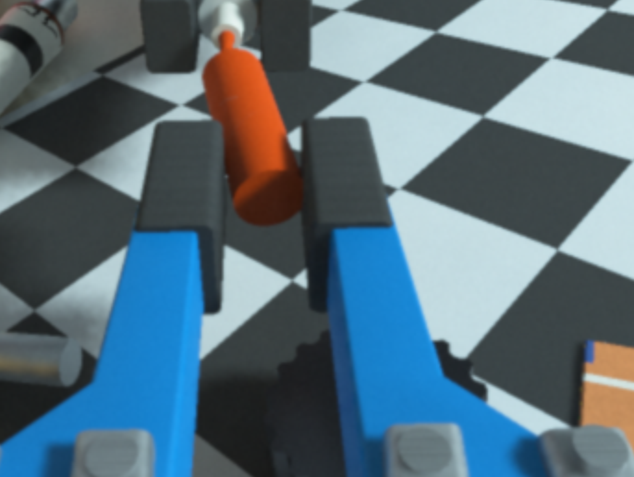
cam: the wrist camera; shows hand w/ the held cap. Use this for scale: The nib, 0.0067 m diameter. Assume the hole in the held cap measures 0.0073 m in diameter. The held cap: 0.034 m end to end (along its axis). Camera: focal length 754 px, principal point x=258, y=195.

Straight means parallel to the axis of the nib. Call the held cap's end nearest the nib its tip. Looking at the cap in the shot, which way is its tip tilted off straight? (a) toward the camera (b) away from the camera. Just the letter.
a
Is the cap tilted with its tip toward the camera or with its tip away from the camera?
It's tilted 4° with its tip toward the camera.
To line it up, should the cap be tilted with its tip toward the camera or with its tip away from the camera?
Tilt it 4° with its tip away from the camera.
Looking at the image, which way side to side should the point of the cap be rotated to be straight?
Right
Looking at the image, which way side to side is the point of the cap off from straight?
Left
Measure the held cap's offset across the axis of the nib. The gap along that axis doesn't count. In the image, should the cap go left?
Yes
